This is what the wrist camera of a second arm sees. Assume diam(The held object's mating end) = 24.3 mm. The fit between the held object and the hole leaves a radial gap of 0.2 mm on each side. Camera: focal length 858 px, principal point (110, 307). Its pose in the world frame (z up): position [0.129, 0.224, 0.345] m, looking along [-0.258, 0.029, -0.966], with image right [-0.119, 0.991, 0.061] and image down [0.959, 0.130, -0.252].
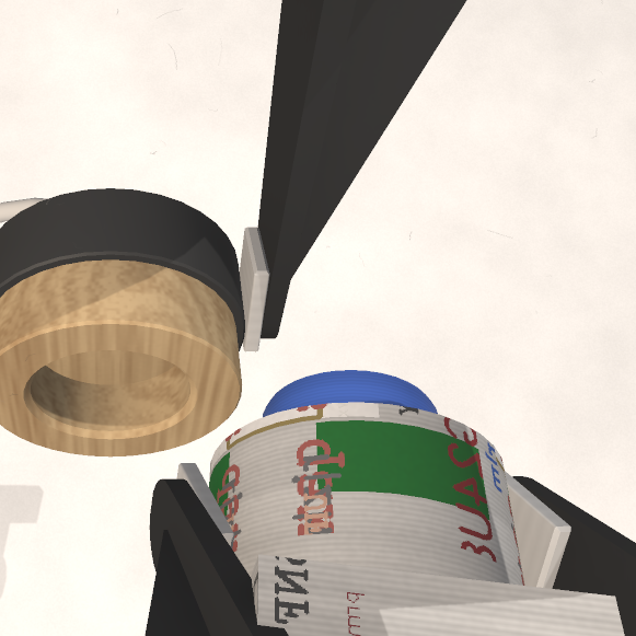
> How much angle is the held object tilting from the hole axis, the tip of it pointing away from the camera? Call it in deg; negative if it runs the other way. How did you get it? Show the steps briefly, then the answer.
Tip at (347, 415)
20 mm back along its center line: (355, 548)
If it were straight, that would be at (373, 550)
The difference has a component of 2.5 px toward the camera
At about 2.88 px/mm, that's 2.5 / 2.88 = 0.9 mm
Its back end leans asin(0.9 / 20) = 3° that way, so its tip points away from the camera
Final answer: 3
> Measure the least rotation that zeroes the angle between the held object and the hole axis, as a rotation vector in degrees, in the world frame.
[-3, 1, 7]
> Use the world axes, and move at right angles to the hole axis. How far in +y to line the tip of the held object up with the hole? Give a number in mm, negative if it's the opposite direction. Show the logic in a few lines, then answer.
Move right ≈ -34.7 mm, along [-0.17, 0.96, 0.20]
Move away from the camera ≈ 1.0 mm, along [0.34, 0.25, -0.91]
y: -34.7 × 0.96 + 1.0 × 0.25 = -33.1 mm
Final answer: -33.1
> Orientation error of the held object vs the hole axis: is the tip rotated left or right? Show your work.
Tip at (347, 415)
20 mm back along its center line: (355, 548)
If it were straight, that would be at (373, 550)
The difference has a component of 18.5 px left
At about 7.9 px/mm, that's 18.5 / 7.9 = 2.3 mm
Its back end leans asin(2.3 / 20) = 7° that way, so its tip points right
Final answer: right
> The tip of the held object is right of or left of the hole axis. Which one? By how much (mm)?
34.7 mm right
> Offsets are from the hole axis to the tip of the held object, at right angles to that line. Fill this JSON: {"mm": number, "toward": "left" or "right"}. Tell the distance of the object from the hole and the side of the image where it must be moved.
{"mm": 34.7, "toward": "left"}
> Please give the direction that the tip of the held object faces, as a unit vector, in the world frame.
[-0.92, 0.04, -0.39]
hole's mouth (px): (110, 398)
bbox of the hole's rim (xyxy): [30, 354, 190, 436]
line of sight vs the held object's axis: 58 degrees
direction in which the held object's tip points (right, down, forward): [0.12, -0.78, 0.61]
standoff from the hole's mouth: 6.5 mm
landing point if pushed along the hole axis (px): (340, 376)
